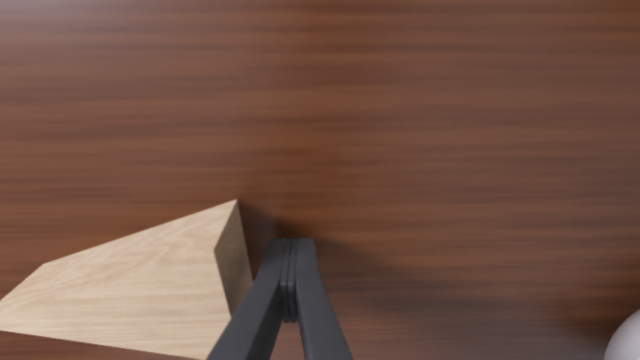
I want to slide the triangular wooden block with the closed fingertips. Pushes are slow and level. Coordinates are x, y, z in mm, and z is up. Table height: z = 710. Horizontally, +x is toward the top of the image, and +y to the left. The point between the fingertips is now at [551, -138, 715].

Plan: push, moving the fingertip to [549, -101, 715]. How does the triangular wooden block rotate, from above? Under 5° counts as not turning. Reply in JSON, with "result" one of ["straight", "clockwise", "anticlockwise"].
{"result": "straight"}

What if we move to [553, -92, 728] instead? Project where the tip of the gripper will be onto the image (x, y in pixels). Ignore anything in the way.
[175, 277]

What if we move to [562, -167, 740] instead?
[369, 281]

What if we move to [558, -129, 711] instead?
[271, 238]
